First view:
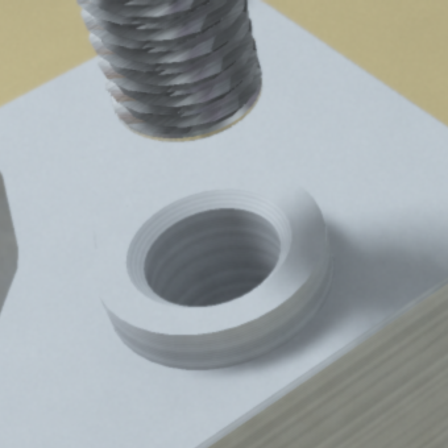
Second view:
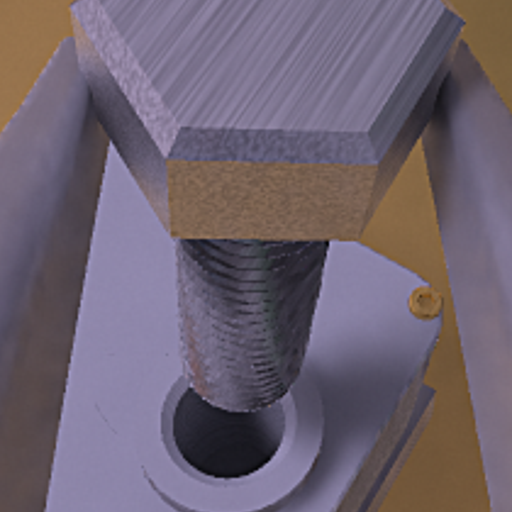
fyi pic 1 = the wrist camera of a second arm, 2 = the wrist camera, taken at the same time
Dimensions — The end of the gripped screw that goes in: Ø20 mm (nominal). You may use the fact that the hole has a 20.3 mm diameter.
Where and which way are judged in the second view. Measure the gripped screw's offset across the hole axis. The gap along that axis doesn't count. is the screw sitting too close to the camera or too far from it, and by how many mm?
too far from the camera, 2 mm

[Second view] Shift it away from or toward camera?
Toward

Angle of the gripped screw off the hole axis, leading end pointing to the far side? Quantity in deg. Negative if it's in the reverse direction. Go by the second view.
1

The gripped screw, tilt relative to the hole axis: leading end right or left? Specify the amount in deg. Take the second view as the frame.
3 deg left

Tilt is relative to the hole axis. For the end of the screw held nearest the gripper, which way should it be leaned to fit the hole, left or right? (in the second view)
left
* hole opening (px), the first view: [209, 246]
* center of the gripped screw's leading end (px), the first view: [189, 95]
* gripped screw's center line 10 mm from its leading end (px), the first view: [171, 29]
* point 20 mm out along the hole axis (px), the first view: [171, 137]
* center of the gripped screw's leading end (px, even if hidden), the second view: [241, 355]
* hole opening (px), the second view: [228, 419]
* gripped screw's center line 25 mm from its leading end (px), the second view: [247, 292]
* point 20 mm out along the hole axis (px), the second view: [224, 381]
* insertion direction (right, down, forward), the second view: [-0.05, 0.45, 0.89]
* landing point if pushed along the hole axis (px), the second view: [245, 405]
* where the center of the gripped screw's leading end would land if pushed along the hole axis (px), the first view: [234, 236]
